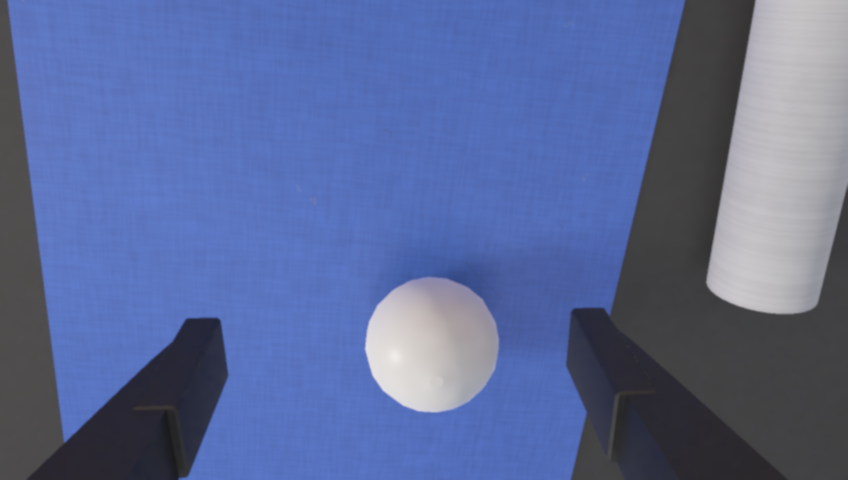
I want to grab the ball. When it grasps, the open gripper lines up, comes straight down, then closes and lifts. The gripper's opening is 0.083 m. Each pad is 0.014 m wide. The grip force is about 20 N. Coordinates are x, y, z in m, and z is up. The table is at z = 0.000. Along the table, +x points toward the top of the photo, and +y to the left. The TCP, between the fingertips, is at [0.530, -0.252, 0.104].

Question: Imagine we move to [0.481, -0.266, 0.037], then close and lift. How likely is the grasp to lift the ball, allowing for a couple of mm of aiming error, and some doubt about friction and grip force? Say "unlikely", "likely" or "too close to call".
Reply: too close to call

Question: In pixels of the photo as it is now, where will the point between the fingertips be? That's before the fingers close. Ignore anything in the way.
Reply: [436, 362]
